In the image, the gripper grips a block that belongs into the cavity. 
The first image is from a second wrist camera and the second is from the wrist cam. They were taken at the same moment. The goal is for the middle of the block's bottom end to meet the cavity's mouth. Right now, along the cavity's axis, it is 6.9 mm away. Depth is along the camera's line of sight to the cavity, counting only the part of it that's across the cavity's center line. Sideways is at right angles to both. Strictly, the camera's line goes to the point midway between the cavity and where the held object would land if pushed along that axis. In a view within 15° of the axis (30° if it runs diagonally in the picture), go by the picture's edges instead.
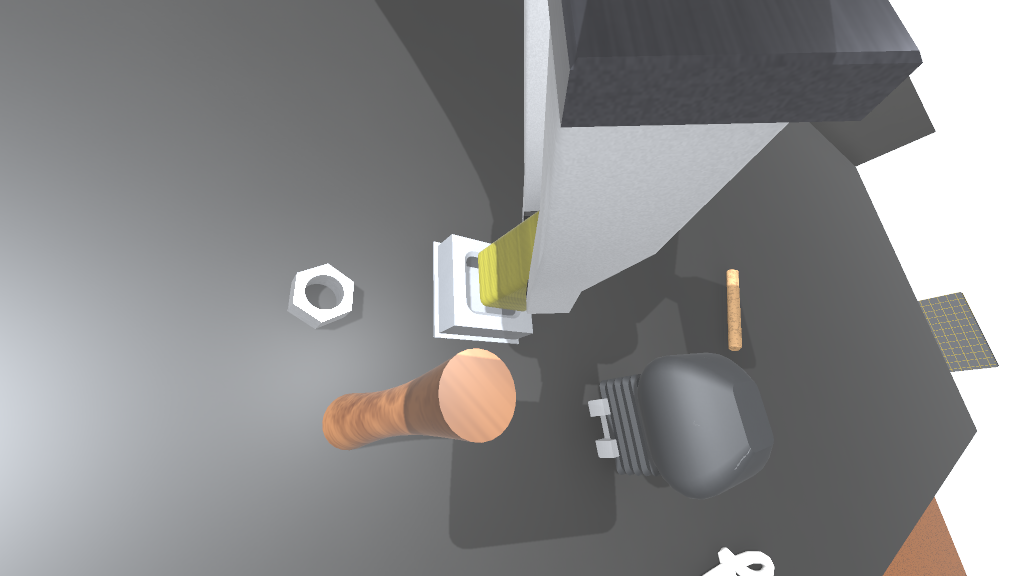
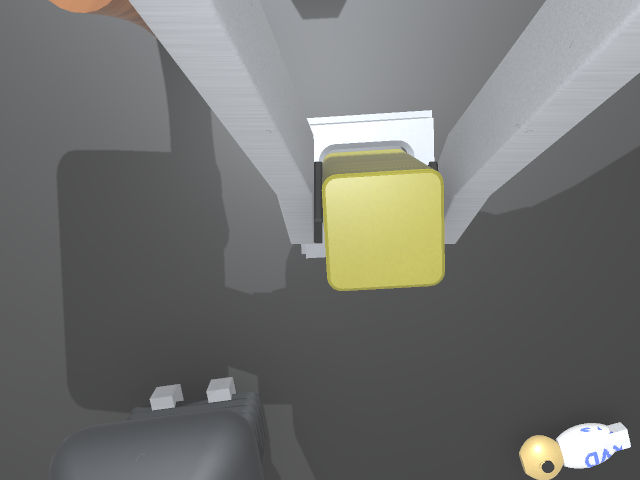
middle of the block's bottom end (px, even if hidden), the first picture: (502, 282)
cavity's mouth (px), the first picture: (493, 285)
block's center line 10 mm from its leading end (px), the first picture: (515, 274)
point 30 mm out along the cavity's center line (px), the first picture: (535, 261)
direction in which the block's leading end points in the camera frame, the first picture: [-0.59, 0.32, 0.74]
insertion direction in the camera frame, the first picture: [-0.59, 0.32, 0.74]
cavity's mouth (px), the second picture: (367, 190)
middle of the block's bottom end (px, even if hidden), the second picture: (366, 192)
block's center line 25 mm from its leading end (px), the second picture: (372, 206)
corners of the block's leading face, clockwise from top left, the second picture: (324, 155), (404, 150), (406, 229), (329, 233)
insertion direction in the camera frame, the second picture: [0.01, -0.23, 0.97]
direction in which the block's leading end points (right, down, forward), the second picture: [0.01, -0.23, 0.97]
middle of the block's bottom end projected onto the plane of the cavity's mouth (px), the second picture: (364, 189)
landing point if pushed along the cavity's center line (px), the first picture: (493, 286)
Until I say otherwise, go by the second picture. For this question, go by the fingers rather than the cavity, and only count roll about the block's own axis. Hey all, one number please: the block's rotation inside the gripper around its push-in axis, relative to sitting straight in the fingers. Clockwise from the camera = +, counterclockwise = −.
-4°
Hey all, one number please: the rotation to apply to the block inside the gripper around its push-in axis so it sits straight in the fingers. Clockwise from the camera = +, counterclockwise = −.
4°
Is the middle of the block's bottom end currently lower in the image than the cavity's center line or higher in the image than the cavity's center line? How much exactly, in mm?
0 mm
